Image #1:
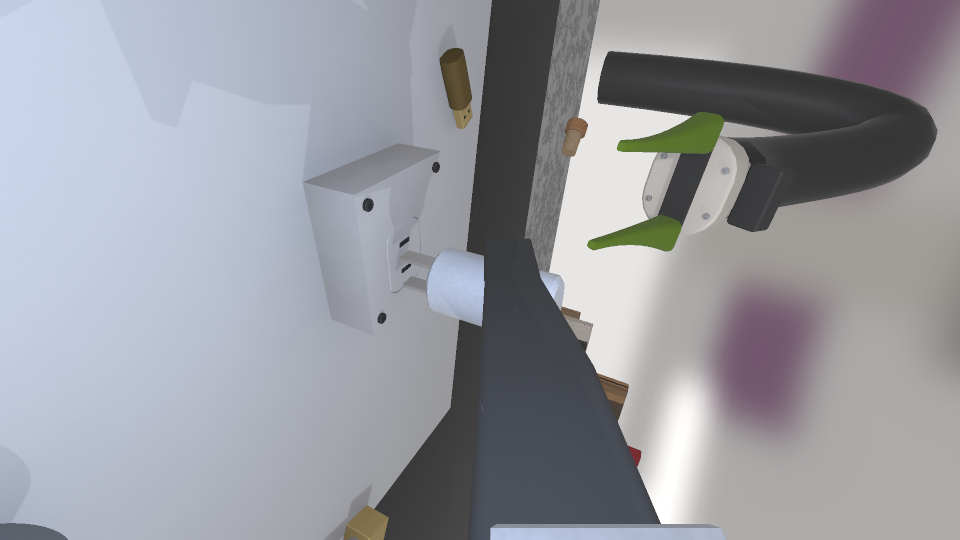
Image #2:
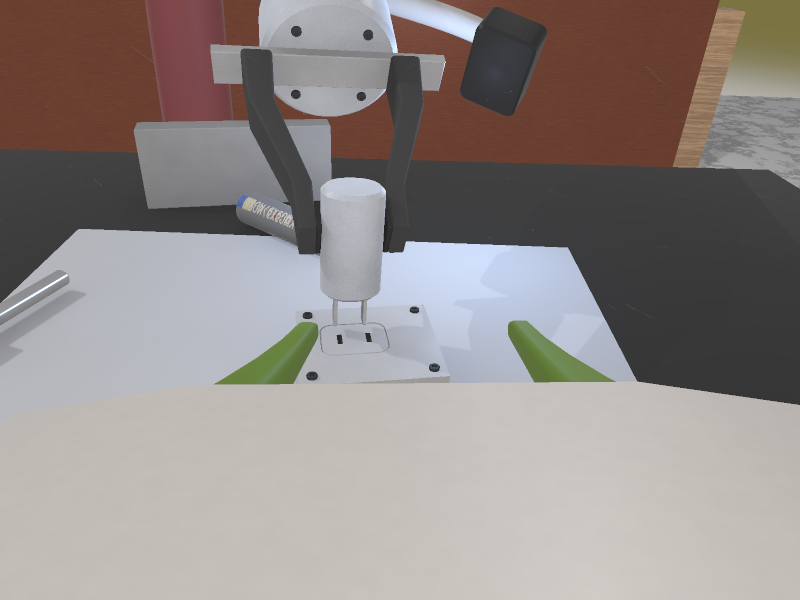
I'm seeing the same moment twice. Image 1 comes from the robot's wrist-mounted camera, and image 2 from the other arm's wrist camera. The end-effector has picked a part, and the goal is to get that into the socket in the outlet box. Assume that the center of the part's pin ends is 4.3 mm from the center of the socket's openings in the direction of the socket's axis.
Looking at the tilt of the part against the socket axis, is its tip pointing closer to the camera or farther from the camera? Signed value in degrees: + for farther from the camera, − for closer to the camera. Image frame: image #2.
-1
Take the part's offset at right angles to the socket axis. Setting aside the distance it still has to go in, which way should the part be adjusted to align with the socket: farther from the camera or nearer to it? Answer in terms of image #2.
Nearer
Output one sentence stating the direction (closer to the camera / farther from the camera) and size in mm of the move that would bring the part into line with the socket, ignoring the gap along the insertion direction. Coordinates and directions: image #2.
Move it 6.5 mm closer to the camera.
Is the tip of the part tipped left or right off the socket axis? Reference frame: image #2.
left
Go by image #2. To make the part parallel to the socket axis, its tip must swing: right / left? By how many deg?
right, 2°
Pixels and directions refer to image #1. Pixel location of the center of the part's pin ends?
(405, 268)
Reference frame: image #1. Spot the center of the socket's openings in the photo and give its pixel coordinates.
(405, 255)
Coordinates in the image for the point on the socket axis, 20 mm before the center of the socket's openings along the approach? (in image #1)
(447, 267)
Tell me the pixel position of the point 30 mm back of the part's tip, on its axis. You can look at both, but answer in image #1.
(470, 287)
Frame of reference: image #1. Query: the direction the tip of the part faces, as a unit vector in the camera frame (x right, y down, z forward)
[-0.90, -0.24, 0.36]
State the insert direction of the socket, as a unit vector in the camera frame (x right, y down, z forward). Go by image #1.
[-0.90, -0.26, 0.34]
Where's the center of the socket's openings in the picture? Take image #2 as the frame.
(354, 338)
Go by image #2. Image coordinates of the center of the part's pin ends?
(349, 322)
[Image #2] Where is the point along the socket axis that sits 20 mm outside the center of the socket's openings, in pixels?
(354, 299)
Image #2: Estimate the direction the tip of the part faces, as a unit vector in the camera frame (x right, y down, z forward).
[-0.07, 0.85, 0.52]
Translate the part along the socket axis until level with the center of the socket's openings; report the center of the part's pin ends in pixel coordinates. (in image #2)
(349, 330)
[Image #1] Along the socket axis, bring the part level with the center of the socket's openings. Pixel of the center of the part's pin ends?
(396, 265)
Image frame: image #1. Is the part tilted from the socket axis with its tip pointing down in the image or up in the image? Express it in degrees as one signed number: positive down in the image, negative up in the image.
1
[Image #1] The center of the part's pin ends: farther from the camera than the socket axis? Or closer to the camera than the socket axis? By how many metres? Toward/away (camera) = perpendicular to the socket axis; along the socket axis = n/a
closer, 0.0043 m
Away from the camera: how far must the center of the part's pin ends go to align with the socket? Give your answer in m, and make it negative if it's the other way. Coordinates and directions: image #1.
0.0043
